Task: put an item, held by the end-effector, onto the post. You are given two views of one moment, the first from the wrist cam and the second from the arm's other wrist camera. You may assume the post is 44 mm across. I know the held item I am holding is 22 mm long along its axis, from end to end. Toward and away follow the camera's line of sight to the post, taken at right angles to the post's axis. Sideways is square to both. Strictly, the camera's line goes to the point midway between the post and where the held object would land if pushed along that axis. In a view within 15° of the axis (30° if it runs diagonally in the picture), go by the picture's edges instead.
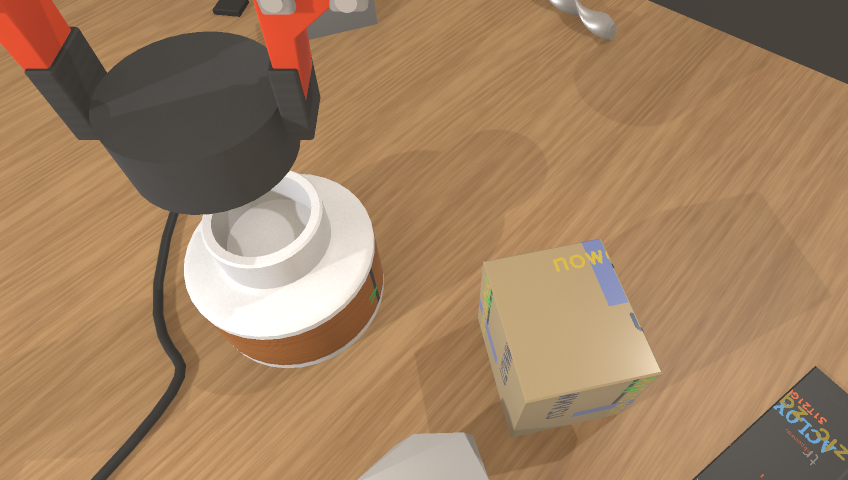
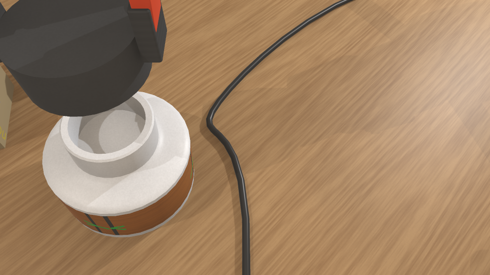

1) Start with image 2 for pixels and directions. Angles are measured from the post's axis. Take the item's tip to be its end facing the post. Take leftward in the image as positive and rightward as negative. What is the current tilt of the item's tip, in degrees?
-3°
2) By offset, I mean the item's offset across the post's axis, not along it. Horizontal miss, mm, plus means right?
2.1 mm
